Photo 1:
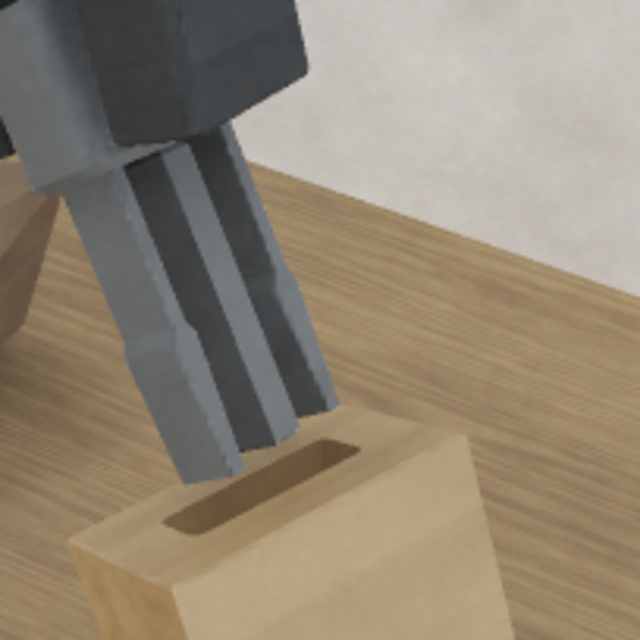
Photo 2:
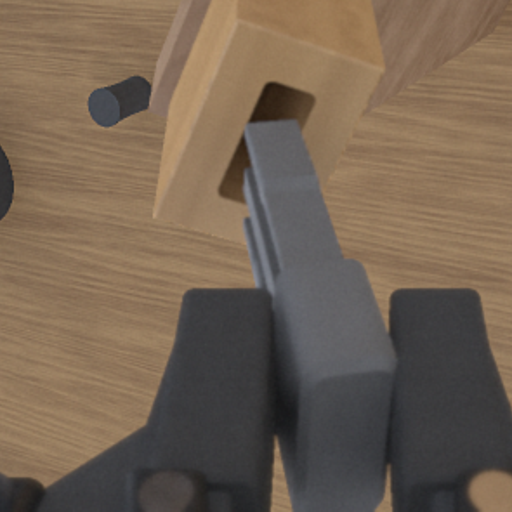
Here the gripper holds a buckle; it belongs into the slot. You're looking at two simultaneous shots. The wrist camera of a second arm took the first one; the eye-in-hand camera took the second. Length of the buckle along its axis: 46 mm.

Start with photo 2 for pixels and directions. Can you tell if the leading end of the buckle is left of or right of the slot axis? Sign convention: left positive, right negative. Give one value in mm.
-0.5
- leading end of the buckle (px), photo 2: (269, 175)
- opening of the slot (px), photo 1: (261, 485)
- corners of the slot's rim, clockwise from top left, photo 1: (156, 522), (322, 437), (366, 448), (195, 538)
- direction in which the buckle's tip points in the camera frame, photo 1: [0.38, 0.89, 0.24]
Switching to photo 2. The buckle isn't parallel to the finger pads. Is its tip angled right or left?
left
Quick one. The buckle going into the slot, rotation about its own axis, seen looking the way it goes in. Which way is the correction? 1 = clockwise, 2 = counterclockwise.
1
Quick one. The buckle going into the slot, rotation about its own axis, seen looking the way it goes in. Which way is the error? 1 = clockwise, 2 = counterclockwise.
2
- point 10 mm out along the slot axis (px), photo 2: (265, 188)
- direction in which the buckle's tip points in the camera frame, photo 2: [-0.22, -0.48, 0.85]
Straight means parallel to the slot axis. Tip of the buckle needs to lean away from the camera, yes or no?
Yes
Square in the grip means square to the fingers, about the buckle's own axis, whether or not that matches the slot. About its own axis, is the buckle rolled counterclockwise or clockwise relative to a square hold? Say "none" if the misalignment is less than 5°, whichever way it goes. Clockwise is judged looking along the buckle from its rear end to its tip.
none
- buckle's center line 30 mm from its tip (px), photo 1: (146, 153)
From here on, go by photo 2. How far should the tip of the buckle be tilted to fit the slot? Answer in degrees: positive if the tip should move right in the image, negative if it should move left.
+10°
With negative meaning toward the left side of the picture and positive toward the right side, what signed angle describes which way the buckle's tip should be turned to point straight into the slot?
+10°
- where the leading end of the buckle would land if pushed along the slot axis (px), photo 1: (272, 473)
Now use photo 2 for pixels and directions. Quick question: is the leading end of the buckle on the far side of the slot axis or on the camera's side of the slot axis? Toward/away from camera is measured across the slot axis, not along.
far side
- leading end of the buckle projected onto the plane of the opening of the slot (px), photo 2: (269, 162)
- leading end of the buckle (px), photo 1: (263, 444)
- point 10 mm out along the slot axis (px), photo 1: (234, 392)
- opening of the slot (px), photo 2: (265, 146)
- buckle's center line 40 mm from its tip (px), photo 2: (334, 405)
